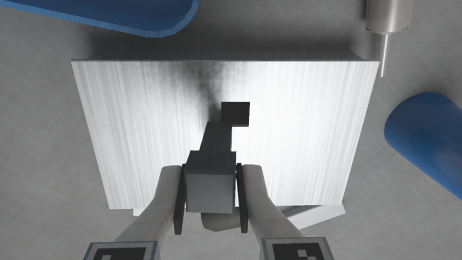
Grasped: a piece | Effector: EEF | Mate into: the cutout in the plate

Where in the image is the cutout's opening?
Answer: (235, 114)
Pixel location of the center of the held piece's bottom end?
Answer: (219, 132)
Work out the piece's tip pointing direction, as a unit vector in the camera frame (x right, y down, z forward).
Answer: [0.03, -0.39, 0.92]
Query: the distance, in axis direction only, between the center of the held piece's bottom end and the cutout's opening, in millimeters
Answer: 2.5 mm
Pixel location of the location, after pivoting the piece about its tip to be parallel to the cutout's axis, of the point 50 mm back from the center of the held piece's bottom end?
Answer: (221, 201)
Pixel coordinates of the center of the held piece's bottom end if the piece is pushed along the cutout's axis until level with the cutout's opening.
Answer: (219, 130)
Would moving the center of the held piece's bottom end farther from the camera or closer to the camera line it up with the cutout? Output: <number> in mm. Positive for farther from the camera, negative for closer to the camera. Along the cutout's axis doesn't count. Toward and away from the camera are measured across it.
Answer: -8.5
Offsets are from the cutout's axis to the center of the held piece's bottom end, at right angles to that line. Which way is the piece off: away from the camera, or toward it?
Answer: away
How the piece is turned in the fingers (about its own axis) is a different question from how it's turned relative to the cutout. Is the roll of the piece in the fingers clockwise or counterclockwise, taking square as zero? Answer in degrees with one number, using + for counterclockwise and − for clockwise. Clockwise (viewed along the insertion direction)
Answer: -0.3
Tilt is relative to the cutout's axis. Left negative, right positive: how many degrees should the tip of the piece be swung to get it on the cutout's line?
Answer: -3.9°
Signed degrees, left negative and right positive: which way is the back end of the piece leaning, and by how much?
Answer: -3.9°
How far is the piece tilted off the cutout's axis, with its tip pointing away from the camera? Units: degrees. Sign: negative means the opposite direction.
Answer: +7.0
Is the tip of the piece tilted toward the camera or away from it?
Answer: away
